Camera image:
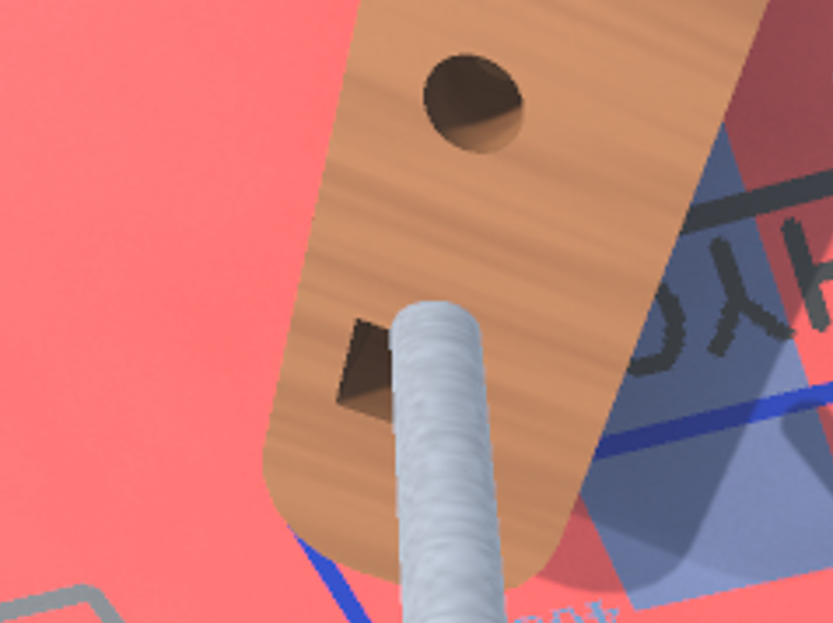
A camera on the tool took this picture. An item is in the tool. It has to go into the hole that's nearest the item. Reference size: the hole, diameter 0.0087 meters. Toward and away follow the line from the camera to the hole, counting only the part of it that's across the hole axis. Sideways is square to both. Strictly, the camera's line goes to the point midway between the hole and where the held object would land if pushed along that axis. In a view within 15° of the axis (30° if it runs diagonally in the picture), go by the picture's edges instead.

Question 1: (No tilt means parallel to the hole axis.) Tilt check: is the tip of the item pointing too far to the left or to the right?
left

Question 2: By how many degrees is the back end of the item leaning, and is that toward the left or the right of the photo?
17°, toward the right.

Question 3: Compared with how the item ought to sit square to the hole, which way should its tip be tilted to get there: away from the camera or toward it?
Away from the camera

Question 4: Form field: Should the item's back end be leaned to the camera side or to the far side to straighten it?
The back end should be leaned 7° to the camera side.

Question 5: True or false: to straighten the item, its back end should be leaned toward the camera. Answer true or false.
true

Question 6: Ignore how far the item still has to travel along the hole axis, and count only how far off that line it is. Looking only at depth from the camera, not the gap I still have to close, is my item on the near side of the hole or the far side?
It's on the far side.

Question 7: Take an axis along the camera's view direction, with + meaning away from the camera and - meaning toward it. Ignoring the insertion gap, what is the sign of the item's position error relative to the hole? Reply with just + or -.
+

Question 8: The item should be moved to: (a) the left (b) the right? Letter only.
a
